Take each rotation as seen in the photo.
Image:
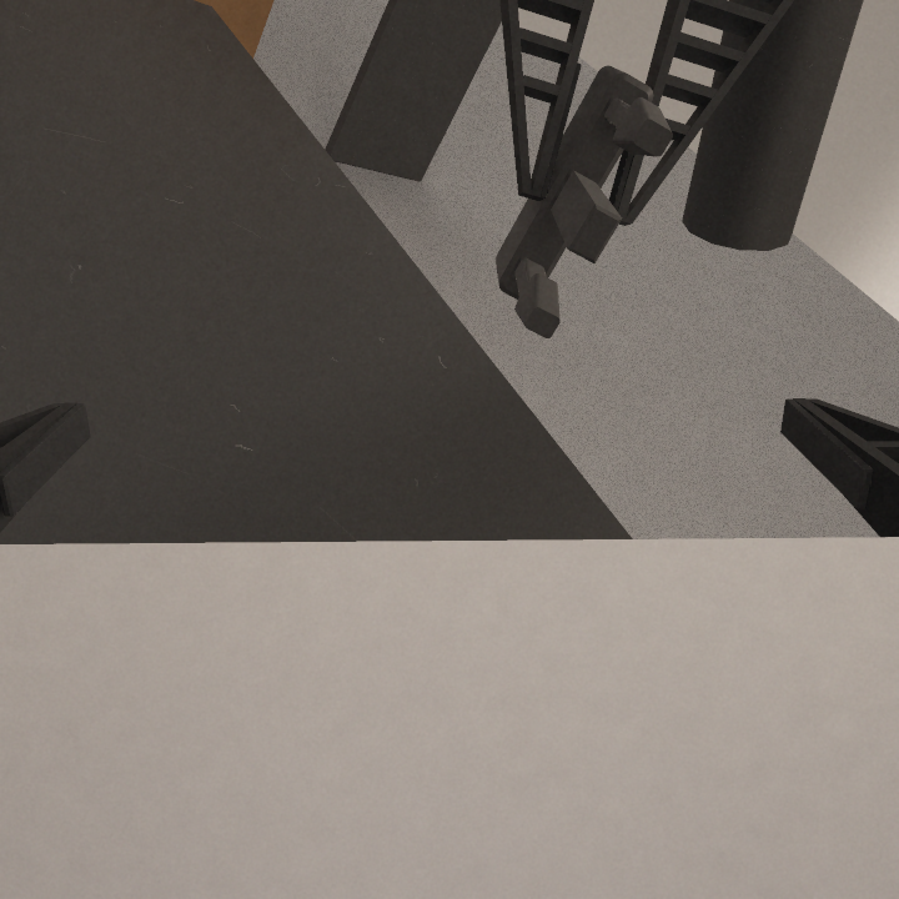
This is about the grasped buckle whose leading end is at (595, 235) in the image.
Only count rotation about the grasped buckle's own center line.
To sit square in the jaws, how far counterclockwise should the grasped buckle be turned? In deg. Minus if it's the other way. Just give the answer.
+12

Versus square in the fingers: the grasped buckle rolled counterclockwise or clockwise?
clockwise
